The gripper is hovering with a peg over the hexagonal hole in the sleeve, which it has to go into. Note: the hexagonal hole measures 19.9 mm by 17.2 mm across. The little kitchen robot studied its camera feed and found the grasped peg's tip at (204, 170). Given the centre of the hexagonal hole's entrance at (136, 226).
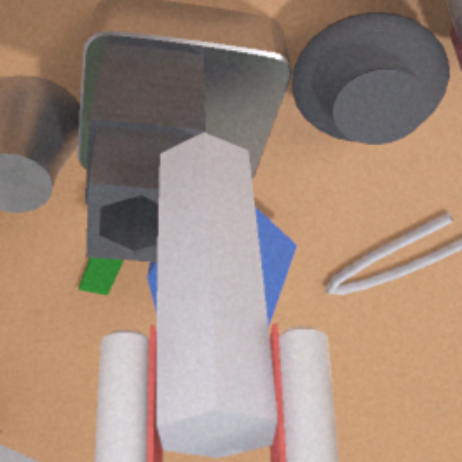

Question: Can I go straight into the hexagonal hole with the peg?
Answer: Not yet. Roll the peg 12° clockwise, as seen from its tail end. Shift the peg 14 mm left and 22 mm away from the camera. Then guide it straight in.

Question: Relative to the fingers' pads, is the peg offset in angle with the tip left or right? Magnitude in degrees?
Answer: 2° left

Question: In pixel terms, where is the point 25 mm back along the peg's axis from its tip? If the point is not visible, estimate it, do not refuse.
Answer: (209, 269)

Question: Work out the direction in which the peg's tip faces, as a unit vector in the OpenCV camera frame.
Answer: [-0.06, -0.87, 0.49]

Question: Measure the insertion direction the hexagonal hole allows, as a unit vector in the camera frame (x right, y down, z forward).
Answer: [-0.05, -0.88, 0.47]

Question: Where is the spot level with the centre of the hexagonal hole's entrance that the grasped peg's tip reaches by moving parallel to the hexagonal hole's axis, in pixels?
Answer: (204, 157)

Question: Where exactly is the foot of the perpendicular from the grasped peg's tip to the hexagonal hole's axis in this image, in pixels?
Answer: (136, 238)
